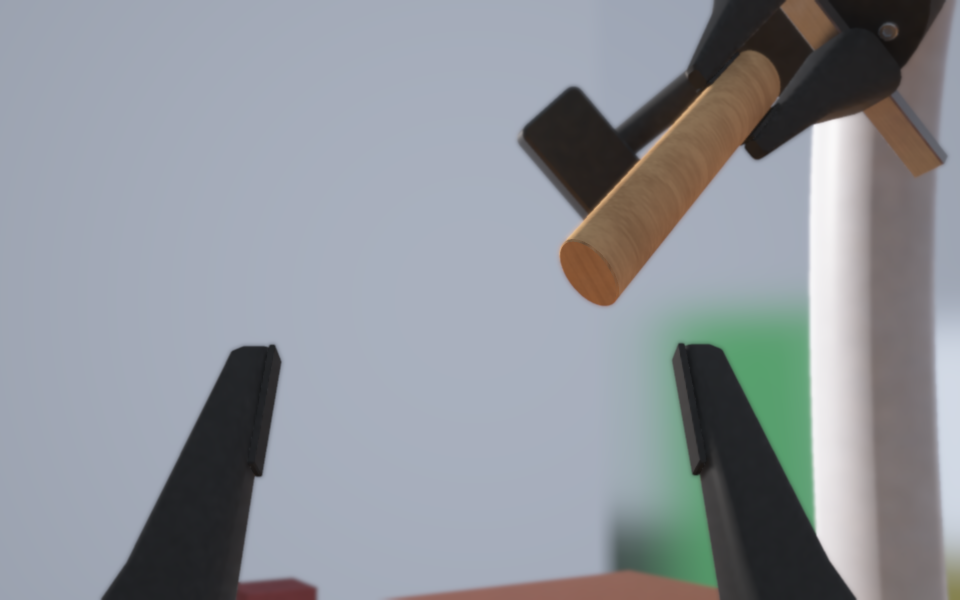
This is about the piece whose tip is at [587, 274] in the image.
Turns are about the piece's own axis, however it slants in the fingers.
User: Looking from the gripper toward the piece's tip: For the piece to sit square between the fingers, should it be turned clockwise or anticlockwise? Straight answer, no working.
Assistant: Clockwise
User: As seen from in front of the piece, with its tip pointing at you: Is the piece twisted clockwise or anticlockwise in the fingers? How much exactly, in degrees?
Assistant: 15 degrees clockwise
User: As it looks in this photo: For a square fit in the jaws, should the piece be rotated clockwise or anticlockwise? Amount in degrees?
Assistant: 15 degrees anticlockwise
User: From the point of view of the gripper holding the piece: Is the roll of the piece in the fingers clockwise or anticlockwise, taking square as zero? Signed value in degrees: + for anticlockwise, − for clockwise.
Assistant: 15
